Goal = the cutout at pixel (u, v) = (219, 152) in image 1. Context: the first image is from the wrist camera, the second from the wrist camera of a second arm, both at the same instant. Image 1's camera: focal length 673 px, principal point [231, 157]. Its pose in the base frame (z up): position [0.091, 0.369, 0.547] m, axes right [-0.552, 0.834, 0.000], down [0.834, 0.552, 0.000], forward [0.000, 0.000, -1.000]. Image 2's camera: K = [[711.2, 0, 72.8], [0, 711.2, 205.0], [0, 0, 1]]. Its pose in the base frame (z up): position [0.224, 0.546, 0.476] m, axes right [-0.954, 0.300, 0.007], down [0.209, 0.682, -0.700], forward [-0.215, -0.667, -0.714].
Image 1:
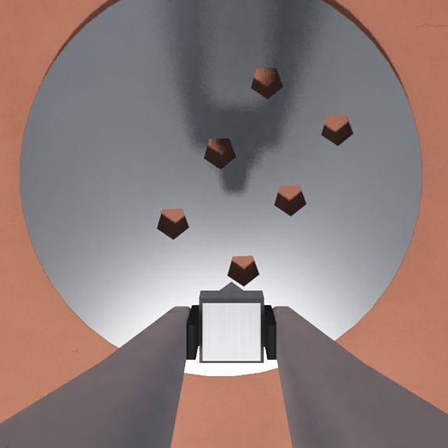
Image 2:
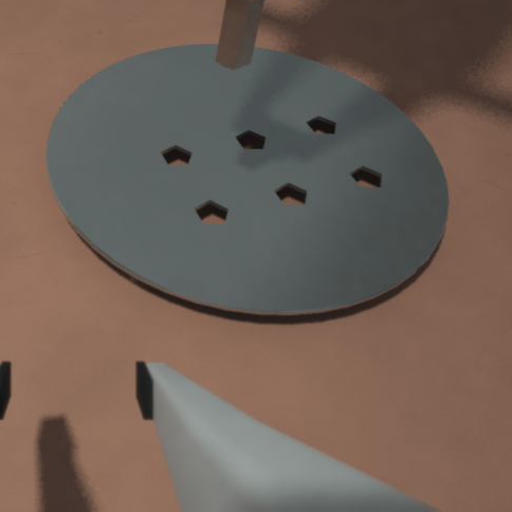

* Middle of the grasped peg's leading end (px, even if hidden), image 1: [231, 300]
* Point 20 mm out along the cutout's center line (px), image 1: [218, 152]
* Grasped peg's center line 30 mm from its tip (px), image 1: [231, 326]
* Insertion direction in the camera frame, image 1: [0.00, 0.00, 1.00]
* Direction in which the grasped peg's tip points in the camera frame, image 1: [0.00, 0.00, 1.00]
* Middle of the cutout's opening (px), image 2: [251, 140]
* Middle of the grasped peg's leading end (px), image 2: [231, 61]
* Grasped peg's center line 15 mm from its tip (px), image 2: [240, 16]
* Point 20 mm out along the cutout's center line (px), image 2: [261, 99]
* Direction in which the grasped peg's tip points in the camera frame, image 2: [-0.01, 0.70, 0.71]
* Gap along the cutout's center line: 60 mm
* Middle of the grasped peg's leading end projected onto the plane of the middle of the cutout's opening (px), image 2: [203, 204]
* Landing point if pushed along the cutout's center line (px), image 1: [231, 265]
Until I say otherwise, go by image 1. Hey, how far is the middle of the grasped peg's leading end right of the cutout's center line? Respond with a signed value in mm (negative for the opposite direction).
4
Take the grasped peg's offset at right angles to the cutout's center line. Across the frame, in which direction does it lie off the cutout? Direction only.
right
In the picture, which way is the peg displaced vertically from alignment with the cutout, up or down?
Down
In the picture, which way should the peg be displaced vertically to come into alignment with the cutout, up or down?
Up
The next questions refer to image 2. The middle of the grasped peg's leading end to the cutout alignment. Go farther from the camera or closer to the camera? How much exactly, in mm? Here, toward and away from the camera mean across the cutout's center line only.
Farther, 41 mm
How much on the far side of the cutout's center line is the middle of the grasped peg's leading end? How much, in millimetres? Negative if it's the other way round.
-41
